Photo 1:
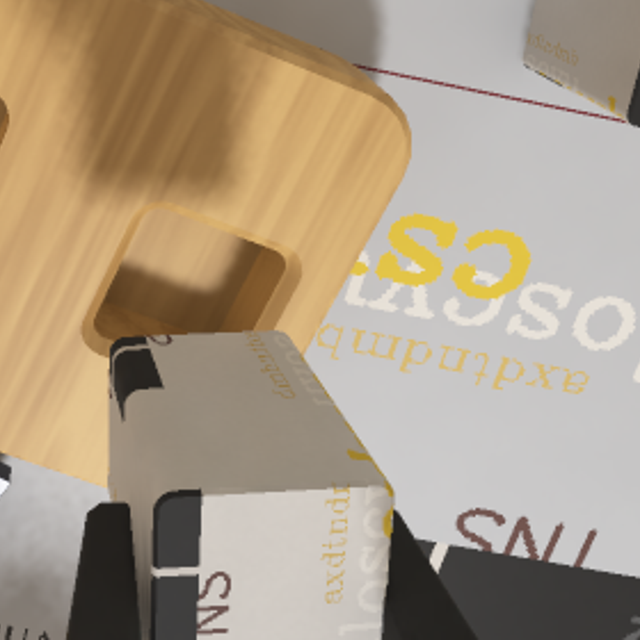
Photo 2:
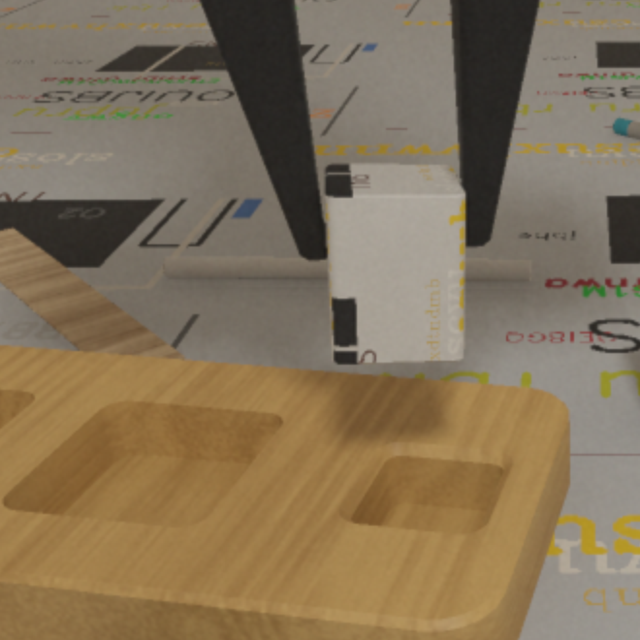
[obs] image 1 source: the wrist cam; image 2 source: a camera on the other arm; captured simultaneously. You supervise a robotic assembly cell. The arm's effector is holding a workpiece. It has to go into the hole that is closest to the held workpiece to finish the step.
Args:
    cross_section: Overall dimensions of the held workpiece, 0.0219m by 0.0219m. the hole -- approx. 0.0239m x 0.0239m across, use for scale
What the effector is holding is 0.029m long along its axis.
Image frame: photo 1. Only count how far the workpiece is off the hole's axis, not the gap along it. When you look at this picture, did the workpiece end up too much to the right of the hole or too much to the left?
left
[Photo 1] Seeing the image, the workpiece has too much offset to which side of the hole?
The left
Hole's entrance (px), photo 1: [190, 301]
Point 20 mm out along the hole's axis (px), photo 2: [420, 391]
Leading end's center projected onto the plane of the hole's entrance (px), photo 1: [168, 290]
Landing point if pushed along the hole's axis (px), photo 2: [409, 481]
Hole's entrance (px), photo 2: [428, 484]
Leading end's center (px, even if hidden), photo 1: [197, 414]
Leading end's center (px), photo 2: [395, 340]
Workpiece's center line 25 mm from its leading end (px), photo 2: [393, 199]
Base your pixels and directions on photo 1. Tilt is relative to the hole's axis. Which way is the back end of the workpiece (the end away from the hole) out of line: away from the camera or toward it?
Toward it
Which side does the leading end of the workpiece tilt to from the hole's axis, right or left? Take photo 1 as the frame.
Left
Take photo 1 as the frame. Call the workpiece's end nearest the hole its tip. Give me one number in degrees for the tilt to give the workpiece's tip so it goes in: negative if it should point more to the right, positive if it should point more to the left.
-6°
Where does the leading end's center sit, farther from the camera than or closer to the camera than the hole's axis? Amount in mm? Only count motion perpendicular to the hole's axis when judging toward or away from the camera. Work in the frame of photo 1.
Closer, 3 mm
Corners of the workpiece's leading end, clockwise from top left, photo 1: [112, 338], [287, 331], [278, 486], [110, 495]
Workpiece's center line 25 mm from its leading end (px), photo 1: [259, 565]
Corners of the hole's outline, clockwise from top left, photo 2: [388, 445], [506, 456], [474, 528], [345, 515]
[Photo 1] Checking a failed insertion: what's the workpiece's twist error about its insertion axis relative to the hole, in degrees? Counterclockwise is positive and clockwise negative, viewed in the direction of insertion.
22°
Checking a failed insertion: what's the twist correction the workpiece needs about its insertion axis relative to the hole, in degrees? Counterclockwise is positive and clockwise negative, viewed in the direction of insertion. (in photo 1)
-22°
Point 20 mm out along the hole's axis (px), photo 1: [212, 380]
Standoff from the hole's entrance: 30 mm
